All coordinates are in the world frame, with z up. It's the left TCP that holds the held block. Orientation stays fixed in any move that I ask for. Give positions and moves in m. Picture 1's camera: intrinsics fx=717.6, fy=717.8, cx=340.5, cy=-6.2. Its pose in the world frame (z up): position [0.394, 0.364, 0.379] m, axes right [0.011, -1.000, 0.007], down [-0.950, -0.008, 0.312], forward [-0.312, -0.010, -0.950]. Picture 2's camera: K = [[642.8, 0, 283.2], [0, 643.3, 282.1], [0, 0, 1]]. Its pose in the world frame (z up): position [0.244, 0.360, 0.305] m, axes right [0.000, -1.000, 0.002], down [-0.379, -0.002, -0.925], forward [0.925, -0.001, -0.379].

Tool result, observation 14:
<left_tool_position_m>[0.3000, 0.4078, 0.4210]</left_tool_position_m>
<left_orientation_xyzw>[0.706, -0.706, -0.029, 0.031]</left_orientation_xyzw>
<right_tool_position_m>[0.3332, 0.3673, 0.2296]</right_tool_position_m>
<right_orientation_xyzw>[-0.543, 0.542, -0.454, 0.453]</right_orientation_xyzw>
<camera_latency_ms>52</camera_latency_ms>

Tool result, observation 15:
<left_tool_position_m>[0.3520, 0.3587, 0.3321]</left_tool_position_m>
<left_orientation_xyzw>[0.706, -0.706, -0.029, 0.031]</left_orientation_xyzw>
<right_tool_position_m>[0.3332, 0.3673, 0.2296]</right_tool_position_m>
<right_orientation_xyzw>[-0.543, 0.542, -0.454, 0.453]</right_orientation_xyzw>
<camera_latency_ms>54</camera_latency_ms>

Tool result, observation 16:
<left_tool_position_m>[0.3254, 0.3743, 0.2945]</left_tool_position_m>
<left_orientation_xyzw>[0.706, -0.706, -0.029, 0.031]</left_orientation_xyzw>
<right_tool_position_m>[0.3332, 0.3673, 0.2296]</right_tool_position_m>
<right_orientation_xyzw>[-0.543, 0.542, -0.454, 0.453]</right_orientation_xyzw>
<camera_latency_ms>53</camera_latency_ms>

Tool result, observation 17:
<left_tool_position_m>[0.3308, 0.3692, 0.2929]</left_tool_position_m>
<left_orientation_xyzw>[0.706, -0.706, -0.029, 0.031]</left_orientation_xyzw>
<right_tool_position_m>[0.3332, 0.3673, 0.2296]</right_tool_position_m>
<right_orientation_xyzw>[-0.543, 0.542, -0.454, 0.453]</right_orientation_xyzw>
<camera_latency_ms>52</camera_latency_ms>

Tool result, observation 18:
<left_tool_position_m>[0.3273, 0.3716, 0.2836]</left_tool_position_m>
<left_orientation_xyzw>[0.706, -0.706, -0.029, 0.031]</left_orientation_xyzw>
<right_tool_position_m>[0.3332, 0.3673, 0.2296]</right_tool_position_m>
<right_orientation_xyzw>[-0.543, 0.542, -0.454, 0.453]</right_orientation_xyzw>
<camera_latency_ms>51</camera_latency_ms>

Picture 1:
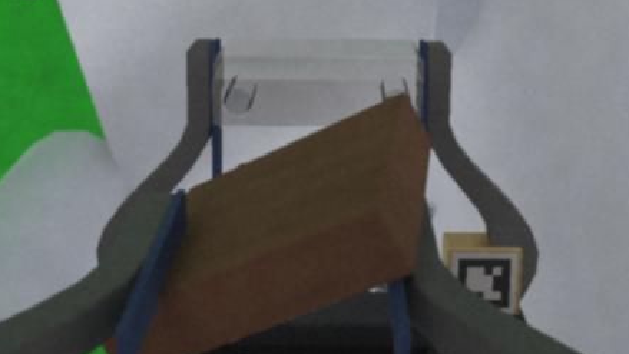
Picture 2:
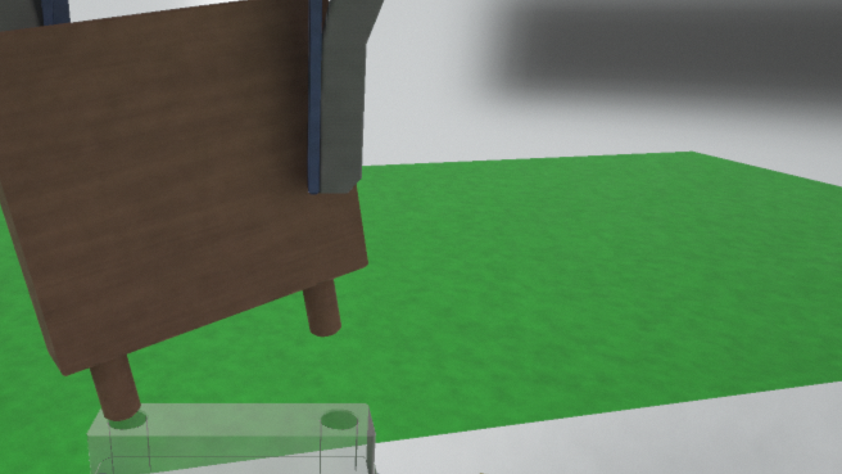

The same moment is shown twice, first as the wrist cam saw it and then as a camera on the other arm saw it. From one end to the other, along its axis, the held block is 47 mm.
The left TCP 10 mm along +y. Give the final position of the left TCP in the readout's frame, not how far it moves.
[0.3273, 0.3816, 0.2836]

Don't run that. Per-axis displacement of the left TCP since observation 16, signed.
[0.0019, -0.0027, -0.0109]

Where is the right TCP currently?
[0.3332, 0.3673, 0.2296]
